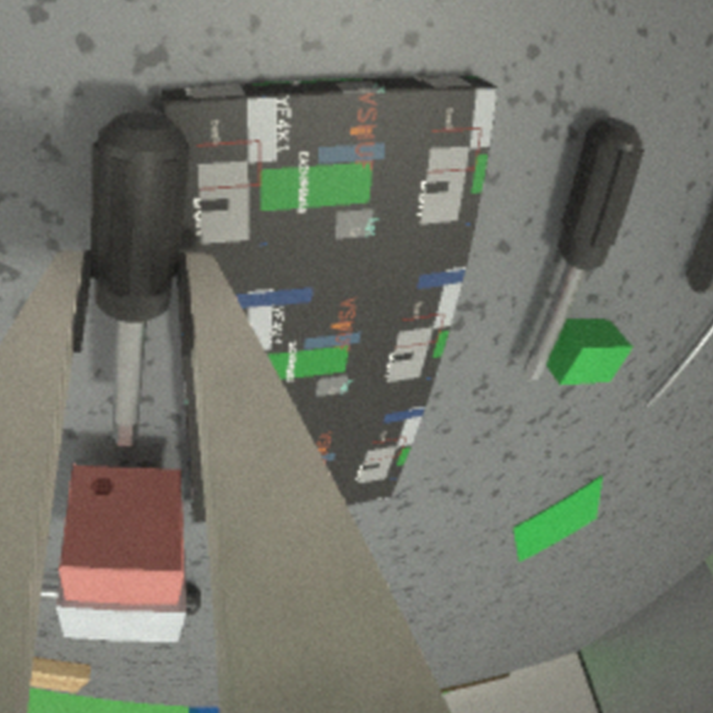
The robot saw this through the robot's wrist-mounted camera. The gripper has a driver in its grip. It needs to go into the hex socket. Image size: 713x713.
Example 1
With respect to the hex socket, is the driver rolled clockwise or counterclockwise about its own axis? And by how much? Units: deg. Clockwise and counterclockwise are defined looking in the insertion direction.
Can't tell exactly from this view: probably between 19° clockwise and 13° counterclockwise. I'd look again from closer, or from another side.
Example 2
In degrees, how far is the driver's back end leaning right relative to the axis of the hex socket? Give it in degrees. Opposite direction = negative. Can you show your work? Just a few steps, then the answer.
Tip at [124, 438]
50 mm back along its center line: [132, 302]
If it were straight, that would be at [126, 302]
The difference has a component of 5.6 px right
At about 4.36 px/mm, that's 5.6 / 4.36 = 1.3 mm
Its back end leans asin(1.3 / 50) = 1° that way, so its tip points left
Answer: 1
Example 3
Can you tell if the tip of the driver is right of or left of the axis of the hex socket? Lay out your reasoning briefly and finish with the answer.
Tip at [124, 438], hex socket at [102, 486]
Gap along the axis ≈ 25.7 mm
Pushed straight in, it lands at [124, 486]
Its miss has a component of 21.8 px right
Scale that way ≈ 3.15 px/mm
Offset = 21.8 / 3.15 = 6.9 mm
Answer: Right
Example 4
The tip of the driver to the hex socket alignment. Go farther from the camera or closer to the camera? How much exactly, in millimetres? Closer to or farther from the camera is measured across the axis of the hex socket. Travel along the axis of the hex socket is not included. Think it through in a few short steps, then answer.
Tip at [124, 438], hex socket at [102, 486]
Gap along the axis ≈ 25.7 mm
Pushed straight in, it lands at [124, 486]
Its miss has a component of 0.0 px farther from the camera
Scale that way ≈ 2.52 px/mm
Offset = 0.0 / 2.52 = 0.0 mm
Answer: 0.0 mm
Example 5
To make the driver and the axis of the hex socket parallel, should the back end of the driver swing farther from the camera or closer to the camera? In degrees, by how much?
0°
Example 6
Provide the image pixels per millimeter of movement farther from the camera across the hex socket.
2.5
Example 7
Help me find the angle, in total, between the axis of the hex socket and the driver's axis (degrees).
1
